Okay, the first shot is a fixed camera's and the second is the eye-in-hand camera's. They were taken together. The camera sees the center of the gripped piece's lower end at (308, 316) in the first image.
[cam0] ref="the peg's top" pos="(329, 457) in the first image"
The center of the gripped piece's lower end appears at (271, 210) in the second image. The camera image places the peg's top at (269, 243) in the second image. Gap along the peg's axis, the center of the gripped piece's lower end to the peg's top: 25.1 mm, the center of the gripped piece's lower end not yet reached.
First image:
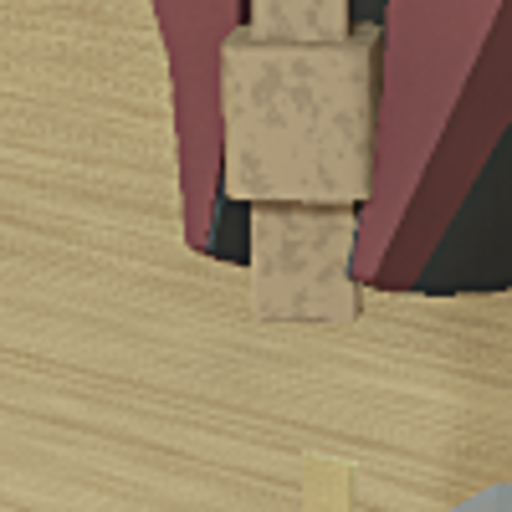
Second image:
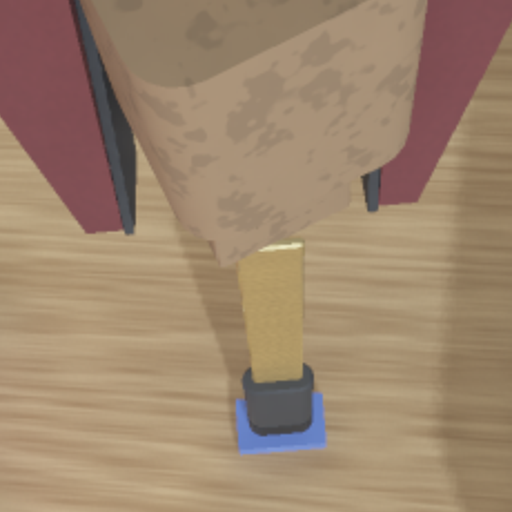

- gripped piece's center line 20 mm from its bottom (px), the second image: (257, 103)
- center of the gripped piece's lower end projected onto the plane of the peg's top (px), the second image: (276, 298)
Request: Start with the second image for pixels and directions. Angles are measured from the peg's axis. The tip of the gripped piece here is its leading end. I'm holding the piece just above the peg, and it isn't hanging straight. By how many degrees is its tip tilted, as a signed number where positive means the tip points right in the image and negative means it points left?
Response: 2°
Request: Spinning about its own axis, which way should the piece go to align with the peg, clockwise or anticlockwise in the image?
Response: It should go clockwise.
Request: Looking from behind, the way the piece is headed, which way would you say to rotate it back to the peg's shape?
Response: Clockwise.
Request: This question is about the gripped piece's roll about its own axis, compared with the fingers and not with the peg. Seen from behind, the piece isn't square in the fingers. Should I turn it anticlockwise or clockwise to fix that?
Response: clockwise
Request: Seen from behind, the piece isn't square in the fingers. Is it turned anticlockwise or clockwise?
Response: anticlockwise
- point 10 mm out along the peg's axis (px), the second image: (266, 208)
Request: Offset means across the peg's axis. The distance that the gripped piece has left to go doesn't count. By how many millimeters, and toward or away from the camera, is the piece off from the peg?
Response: 8 mm toward the camera.
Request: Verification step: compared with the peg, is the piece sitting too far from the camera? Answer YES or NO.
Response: NO
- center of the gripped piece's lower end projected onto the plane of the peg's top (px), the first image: (307, 472)
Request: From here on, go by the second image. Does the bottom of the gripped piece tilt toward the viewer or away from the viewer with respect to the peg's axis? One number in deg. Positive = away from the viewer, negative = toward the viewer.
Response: 0
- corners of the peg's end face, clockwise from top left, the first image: (300, 453), (305, 450), (358, 460), (353, 463)
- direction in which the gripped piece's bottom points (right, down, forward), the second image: [0.12, 0.18, 0.98]
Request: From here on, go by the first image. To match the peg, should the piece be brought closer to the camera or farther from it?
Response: Farther
